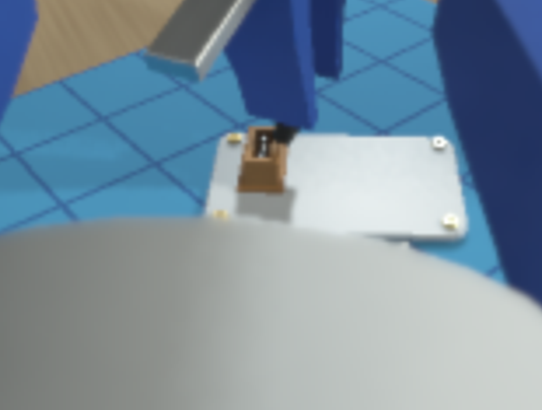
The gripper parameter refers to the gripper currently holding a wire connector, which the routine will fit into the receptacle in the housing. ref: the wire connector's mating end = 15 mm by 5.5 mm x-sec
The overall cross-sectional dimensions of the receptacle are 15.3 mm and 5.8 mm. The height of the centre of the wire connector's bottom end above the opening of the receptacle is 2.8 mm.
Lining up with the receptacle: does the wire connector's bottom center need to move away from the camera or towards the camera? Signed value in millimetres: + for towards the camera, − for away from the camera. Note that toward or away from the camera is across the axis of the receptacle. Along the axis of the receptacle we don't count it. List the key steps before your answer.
Bottom at [289, 132], receptacle at [262, 143]
Gap along the axis ≈ 2.8 mm
Pushed straight in, it lands at [289, 139]
Its miss has a component of 3.8 px away from the camera
Scale that way ≈ 1.79 px/mm
Offset = 3.8 / 1.79 = 2.1 mm
Answer: +2.1
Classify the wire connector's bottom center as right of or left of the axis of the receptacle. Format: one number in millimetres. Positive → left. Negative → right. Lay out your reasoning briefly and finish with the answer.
Bottom at [289, 132], receptacle at [262, 143]
Gap along the axis ≈ 2.8 mm
Pushed straight in, it lands at [289, 139]
Its miss has a component of 26.7 px right
Scale that way ≈ 3.13 px/mm
Offset = 26.7 / 3.13 = 8.5 mm
Answer: -8.5
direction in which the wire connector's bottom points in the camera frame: [-0.03, 0.84, 0.54]
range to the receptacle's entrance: 27.8 cm
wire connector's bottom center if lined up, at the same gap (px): [262, 136]
